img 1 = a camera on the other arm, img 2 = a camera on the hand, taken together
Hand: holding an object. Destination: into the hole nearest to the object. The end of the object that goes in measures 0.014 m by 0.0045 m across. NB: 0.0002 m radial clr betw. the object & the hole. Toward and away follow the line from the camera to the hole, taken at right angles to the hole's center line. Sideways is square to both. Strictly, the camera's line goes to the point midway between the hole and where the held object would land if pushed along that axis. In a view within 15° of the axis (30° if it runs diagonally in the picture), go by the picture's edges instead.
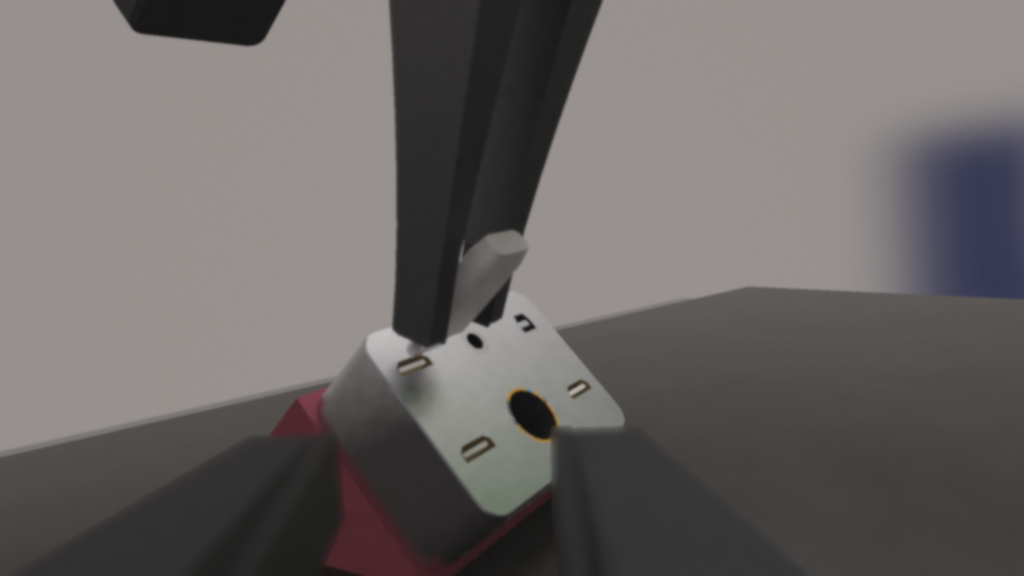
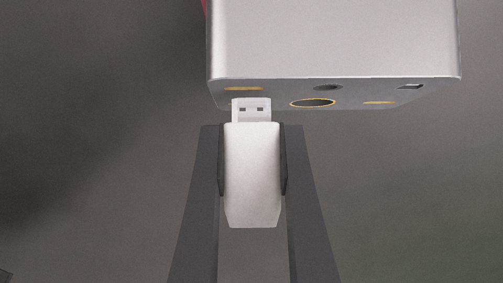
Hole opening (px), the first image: [413, 364]
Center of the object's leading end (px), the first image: [422, 346]
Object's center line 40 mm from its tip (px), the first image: [497, 255]
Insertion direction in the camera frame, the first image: [-0.57, 0.65, 0.50]
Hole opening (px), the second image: [244, 88]
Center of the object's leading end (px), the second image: [251, 98]
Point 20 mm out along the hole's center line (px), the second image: [244, 142]
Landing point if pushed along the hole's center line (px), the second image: [251, 86]
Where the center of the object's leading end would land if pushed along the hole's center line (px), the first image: [414, 355]
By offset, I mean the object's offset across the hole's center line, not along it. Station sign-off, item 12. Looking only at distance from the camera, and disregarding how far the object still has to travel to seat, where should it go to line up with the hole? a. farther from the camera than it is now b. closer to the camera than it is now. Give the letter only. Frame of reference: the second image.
a
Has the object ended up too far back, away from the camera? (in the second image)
No
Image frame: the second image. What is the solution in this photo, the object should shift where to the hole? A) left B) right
A
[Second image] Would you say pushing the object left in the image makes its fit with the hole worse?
No
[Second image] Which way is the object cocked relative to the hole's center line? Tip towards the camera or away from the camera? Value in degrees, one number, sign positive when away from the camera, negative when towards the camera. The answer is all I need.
0.0
